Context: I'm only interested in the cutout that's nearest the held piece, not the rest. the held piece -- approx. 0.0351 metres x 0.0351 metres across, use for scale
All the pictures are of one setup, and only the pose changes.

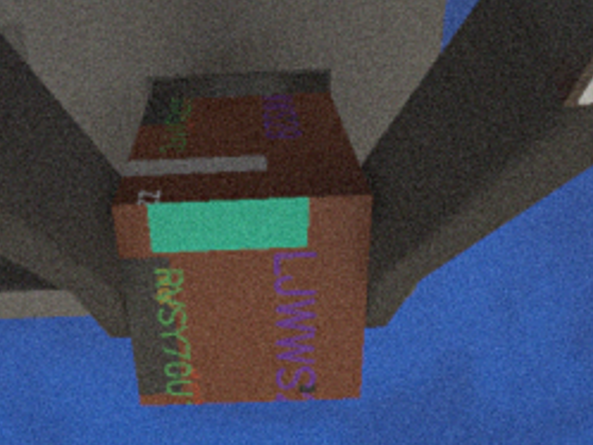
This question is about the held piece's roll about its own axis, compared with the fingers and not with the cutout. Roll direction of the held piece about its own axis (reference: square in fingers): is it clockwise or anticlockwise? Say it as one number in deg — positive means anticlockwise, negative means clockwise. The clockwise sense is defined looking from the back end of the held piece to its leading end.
0
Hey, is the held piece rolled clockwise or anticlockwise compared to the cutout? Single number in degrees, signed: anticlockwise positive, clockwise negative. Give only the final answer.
0
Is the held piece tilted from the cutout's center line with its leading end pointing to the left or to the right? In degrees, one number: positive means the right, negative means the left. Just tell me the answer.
0
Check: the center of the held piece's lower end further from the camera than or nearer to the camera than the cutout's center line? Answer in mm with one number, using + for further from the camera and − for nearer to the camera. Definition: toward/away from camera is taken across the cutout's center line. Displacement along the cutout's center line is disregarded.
0
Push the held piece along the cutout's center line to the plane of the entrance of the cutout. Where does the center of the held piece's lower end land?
(241, 162)
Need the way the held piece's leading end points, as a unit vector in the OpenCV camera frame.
[0.00, -0.51, 0.86]

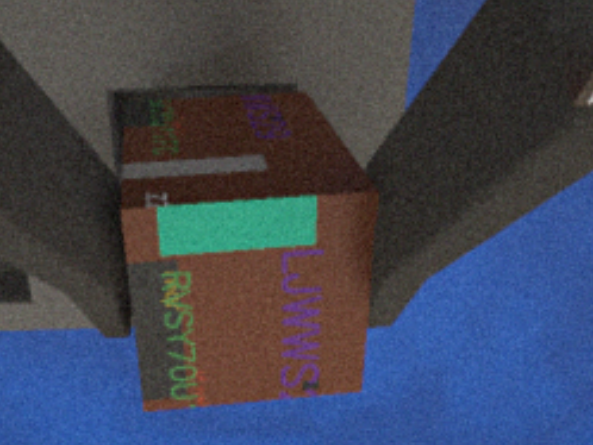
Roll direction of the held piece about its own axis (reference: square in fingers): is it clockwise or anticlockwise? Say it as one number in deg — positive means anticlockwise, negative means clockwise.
-1
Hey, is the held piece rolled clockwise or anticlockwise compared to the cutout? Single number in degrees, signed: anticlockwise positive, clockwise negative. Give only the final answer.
0
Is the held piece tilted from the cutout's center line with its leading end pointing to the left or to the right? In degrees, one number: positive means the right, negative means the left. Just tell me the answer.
-6
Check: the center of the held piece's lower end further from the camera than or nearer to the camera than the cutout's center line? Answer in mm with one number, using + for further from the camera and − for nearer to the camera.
-1
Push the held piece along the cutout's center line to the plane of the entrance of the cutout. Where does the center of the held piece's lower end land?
(219, 170)
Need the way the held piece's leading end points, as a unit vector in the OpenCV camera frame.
[-0.11, -0.50, 0.86]

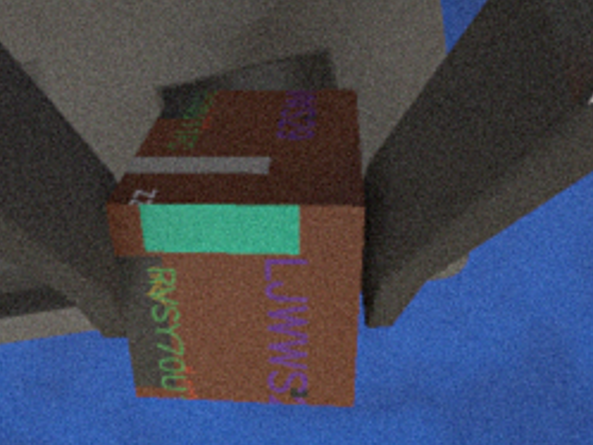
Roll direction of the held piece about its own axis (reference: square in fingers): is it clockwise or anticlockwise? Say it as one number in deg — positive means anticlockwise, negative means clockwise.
0
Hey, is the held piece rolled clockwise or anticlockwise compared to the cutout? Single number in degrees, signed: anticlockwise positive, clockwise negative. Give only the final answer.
-12
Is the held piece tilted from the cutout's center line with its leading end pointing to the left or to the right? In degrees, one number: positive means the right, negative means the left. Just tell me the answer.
-1
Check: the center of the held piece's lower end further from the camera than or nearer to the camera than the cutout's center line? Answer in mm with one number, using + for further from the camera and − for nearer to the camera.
-1
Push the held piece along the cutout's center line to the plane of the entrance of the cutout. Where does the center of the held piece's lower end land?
(270, 152)
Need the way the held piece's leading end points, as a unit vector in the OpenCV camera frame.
[0.13, -0.53, 0.84]

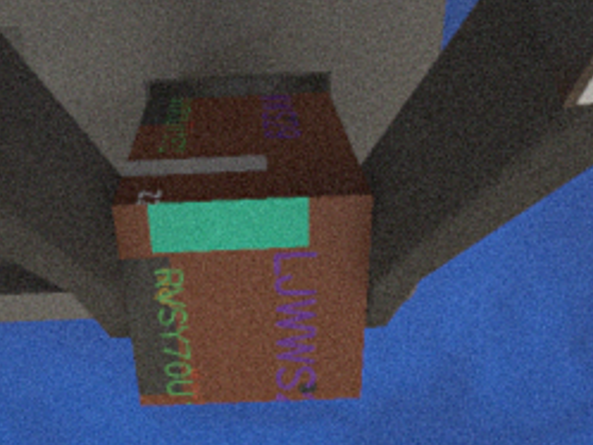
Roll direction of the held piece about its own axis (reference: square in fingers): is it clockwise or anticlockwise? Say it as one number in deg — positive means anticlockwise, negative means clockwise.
0
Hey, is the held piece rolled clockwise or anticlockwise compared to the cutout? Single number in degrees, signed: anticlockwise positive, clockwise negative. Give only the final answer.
0
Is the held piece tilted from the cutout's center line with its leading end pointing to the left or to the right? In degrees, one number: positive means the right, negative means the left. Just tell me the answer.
0
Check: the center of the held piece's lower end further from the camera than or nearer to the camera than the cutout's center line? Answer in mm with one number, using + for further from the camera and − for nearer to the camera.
0
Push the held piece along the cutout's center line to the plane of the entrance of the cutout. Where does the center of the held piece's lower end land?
(240, 163)
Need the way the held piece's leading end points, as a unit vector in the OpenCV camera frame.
[0.00, -0.51, 0.86]

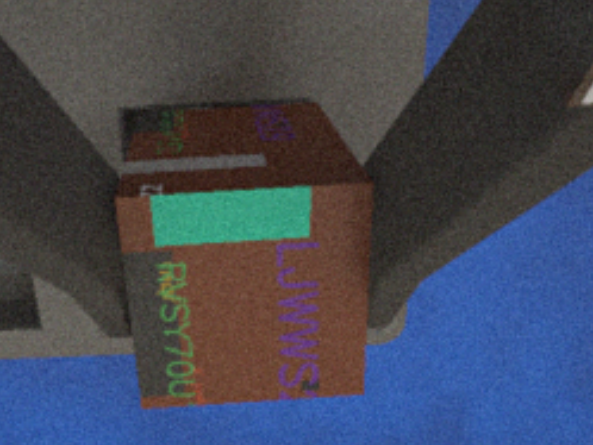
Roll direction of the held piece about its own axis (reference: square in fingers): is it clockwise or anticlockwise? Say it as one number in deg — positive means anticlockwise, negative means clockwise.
0
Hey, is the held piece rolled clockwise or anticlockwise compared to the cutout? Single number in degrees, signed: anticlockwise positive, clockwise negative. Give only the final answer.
0
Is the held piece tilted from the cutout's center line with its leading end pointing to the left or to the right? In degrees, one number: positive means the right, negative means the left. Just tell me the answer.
-3
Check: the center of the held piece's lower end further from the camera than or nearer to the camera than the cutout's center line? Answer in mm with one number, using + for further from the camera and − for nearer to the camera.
-1
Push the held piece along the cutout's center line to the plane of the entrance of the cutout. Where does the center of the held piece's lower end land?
(232, 190)
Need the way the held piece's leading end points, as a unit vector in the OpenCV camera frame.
[-0.04, -0.44, 0.90]
